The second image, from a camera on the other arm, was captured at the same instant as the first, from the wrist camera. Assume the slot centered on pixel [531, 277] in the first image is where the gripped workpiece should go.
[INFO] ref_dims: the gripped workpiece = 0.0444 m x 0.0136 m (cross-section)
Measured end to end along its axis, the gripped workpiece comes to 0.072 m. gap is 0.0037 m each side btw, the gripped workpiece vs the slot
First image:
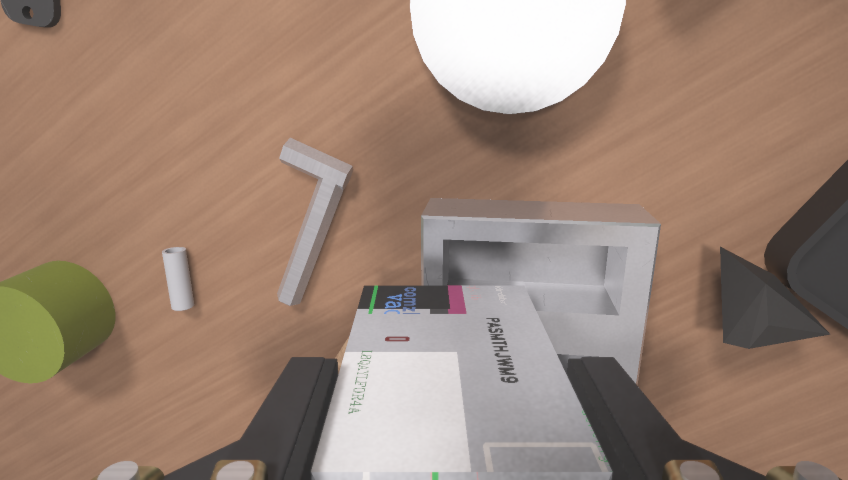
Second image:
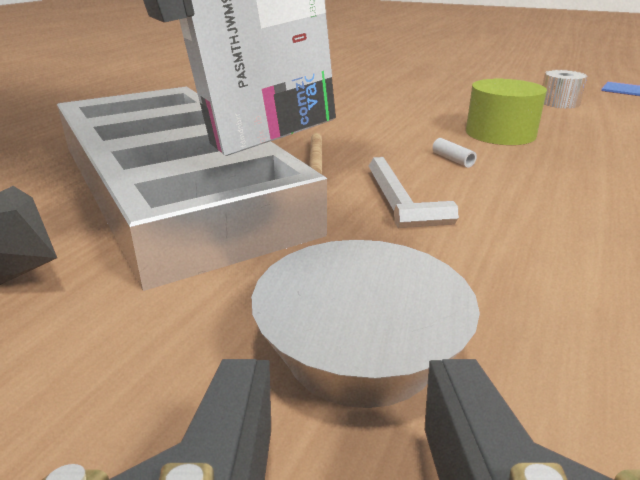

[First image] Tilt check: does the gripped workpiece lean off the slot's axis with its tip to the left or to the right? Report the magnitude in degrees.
Left, 8 deg
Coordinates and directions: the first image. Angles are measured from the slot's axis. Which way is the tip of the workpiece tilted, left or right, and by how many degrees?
Left, 8 degrees
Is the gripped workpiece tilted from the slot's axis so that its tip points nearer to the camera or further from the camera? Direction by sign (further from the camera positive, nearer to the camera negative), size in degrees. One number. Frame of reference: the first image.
0
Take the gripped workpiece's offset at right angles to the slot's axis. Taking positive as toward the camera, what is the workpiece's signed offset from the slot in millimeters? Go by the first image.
-6.0 mm
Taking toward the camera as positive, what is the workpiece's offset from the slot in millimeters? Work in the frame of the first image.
-6.0 mm
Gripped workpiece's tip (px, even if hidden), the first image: (443, 306)
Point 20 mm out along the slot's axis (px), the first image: (536, 306)
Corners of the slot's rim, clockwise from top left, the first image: (443, 239), (628, 246), (619, 315), (442, 305)
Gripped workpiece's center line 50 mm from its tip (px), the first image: (453, 418)
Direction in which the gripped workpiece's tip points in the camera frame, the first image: [0.00, -0.31, 0.95]
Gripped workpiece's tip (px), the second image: (274, 132)
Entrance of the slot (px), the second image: (219, 178)
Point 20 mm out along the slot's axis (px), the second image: (213, 121)
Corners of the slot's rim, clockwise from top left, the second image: (133, 183), (273, 154), (300, 173), (151, 208)
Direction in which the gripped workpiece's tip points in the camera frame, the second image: [0.11, 0.82, 0.56]
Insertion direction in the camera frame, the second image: [0.00, 0.86, 0.50]
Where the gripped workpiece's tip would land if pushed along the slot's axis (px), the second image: (275, 159)
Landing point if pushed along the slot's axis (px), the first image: (446, 292)
